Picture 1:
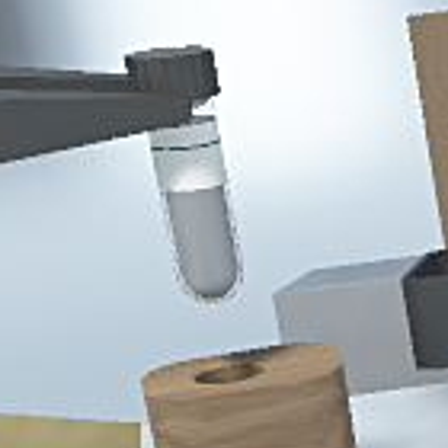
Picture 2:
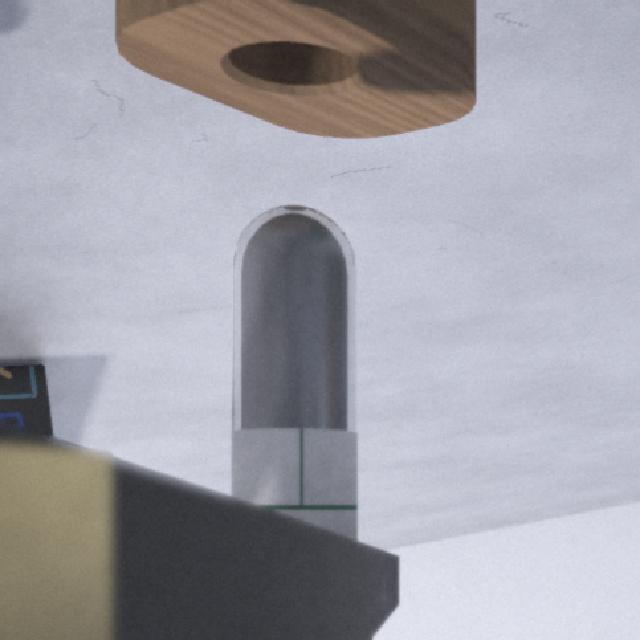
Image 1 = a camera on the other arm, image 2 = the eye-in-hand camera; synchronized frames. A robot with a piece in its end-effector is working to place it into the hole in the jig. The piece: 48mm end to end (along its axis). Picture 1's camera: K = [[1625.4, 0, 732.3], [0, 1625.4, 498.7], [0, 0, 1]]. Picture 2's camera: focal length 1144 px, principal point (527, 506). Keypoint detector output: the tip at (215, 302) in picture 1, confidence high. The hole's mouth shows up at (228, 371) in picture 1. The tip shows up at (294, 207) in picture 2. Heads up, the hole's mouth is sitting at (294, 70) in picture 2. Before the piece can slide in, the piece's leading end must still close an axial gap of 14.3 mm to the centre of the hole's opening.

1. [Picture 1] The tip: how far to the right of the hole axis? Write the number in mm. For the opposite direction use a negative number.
-0.1
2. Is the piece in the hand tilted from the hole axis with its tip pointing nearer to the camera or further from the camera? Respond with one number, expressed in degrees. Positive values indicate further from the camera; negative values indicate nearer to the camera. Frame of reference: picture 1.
0
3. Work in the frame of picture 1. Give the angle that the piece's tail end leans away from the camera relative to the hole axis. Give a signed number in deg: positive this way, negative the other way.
0
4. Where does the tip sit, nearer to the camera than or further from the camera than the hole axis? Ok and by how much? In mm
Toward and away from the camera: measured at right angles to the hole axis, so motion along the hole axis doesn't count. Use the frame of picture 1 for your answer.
0.1 mm further
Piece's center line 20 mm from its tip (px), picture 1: (196, 200)
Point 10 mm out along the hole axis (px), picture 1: (219, 323)
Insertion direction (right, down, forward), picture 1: [0.05, 0.92, 0.40]
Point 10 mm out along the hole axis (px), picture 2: (294, 166)
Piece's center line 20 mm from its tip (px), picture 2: (295, 400)
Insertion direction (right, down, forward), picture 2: [0.00, -1.00, 0.00]
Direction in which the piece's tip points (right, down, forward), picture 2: [0.00, -1.00, 0.00]
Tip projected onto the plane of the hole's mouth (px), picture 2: (294, 69)
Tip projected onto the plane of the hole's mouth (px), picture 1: (228, 371)
